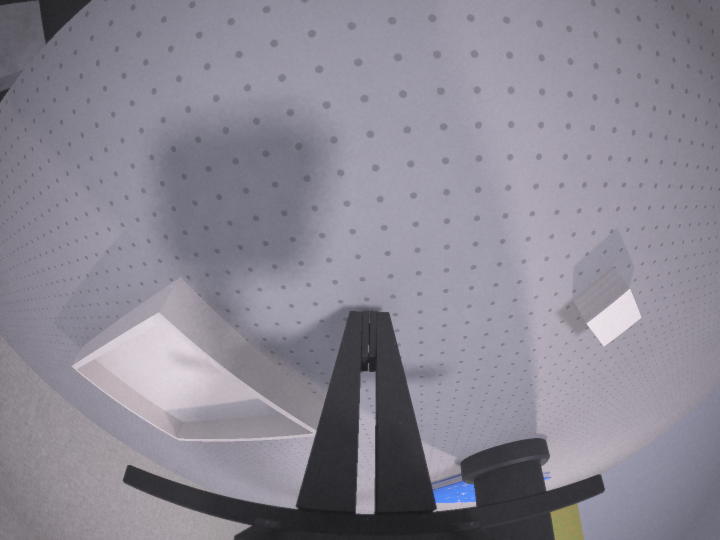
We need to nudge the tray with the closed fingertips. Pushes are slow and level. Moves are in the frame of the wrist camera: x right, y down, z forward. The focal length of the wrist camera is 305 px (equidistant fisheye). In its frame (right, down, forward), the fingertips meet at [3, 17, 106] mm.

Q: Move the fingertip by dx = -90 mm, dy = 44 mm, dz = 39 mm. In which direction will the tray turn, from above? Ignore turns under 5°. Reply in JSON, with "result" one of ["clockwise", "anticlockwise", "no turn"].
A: {"result": "no turn"}

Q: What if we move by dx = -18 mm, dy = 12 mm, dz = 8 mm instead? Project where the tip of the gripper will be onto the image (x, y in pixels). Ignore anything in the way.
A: [322, 345]

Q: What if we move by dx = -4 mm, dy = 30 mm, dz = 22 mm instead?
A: [357, 377]
